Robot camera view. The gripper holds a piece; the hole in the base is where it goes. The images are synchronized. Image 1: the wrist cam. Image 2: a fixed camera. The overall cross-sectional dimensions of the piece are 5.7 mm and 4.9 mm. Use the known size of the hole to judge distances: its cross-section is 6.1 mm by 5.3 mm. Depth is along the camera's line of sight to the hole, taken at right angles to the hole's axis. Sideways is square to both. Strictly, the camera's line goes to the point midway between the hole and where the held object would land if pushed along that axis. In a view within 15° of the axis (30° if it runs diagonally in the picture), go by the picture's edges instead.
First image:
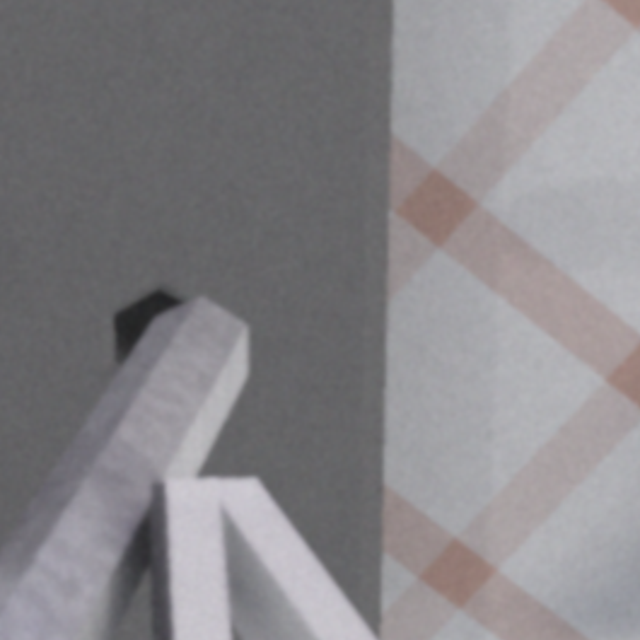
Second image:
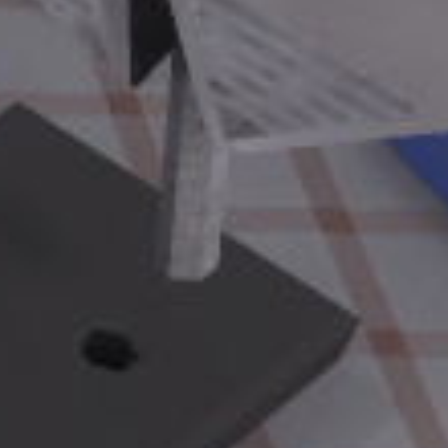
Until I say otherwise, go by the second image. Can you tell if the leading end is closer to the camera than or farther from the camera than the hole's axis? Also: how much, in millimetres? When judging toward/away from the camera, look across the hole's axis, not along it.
3 mm farther
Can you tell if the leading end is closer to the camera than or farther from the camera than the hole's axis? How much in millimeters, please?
3 mm farther
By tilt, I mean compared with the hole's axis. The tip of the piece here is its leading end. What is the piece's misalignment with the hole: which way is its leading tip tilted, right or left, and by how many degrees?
Right, 15 degrees
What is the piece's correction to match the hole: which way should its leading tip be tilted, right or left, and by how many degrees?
Left, 15 degrees
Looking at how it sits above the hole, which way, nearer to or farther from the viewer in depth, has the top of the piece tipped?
Away from the viewer
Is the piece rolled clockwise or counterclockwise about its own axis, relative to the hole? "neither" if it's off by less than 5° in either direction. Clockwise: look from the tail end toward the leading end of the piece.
neither
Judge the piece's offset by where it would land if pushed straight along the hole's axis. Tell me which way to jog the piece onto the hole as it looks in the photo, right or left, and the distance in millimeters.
Left, 3 millimeters
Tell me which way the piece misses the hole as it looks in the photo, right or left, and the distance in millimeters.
Right, 3 millimeters
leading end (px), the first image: (202, 343)
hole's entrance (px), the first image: (159, 341)
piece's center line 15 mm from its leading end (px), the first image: (129, 467)
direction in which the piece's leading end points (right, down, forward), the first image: [0.26, -0.29, 0.92]
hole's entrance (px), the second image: (109, 345)
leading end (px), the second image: (185, 267)
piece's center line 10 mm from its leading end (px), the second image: (193, 184)
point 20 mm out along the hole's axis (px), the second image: (174, 210)
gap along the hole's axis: 11 mm
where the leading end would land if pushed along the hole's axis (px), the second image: (151, 337)
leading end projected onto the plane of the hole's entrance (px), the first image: (192, 273)
